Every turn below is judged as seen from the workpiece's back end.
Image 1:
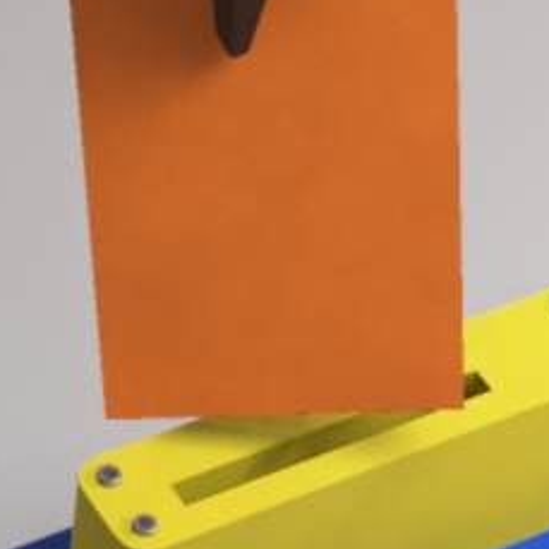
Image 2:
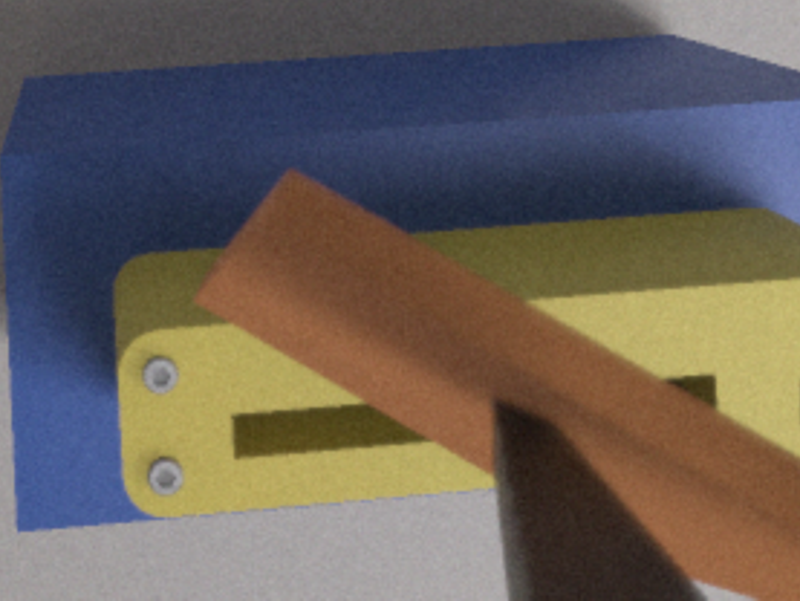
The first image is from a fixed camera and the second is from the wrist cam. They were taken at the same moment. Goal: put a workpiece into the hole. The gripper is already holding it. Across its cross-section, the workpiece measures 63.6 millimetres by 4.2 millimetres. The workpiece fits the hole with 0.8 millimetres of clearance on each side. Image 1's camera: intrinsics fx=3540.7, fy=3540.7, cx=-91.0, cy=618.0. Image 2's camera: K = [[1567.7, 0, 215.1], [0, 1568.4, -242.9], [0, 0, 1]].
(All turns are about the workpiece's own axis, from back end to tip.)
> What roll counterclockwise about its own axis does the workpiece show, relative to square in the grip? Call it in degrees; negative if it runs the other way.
-31.8
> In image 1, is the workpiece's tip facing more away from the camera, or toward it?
away
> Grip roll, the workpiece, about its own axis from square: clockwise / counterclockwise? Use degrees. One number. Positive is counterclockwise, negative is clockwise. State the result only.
-31.8
